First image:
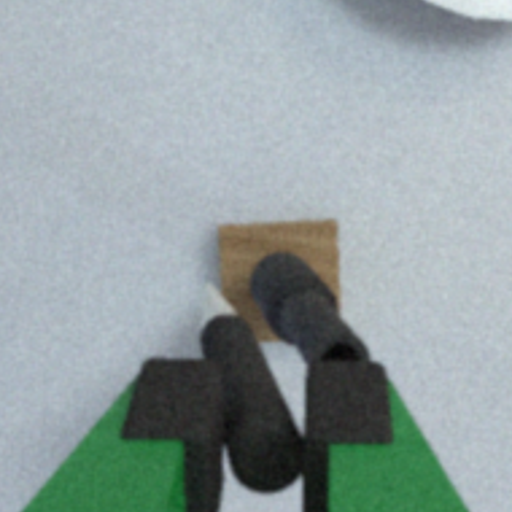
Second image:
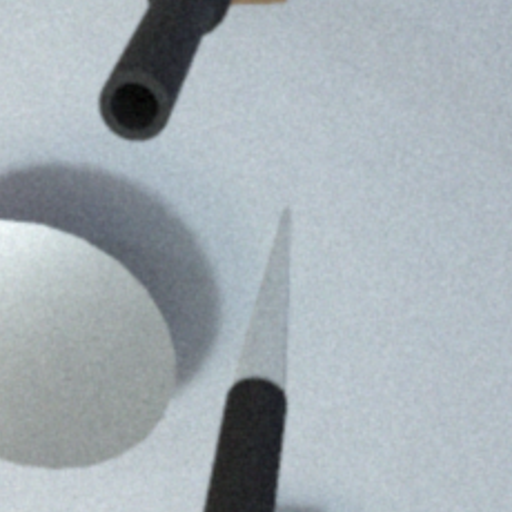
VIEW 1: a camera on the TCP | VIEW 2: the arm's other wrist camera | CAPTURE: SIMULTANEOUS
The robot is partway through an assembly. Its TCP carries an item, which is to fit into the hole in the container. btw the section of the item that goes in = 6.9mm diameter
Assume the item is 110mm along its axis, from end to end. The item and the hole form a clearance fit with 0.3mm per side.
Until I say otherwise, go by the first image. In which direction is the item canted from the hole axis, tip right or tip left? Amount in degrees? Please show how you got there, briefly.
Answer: Tip at [208, 287]
50 mm back along its center line: [227, 339]
If it were straight, that would be at [227, 339]
The difference has a component of 0.0 px right
At about 7.33 px/mm, that's 0.0 / 7.33 = 0.0 mm
Its tail end leans asin(0.0 / 50) = 0° that way
So: 0°
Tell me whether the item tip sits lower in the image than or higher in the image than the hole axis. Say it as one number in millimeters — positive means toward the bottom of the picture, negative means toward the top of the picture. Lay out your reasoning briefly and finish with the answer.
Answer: Tip at [208, 287], hole at [340, 362]
Gap along the axis ≈ 3.1 mm
Pushed straight in, it lands at [207, 284]
Its miss has a component of 81.4 px toward the top of the picture
Scale that way ≈ 5.5 px/mm
Offset = 81.4 / 5.5 = 14.8 mm
So: -14.8
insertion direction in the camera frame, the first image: [-0.14, -0.19, 0.97]
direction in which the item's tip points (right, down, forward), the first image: [-0.14, -0.19, 0.97]
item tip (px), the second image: [287, 211]
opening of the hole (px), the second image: [134, 106]
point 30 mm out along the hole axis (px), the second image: [92, 194]
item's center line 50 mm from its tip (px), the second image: [256, 403]
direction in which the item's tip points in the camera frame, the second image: [0.16, -0.61, 0.78]
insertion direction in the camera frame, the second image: [0.16, -0.61, 0.78]
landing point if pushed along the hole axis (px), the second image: [288, 202]
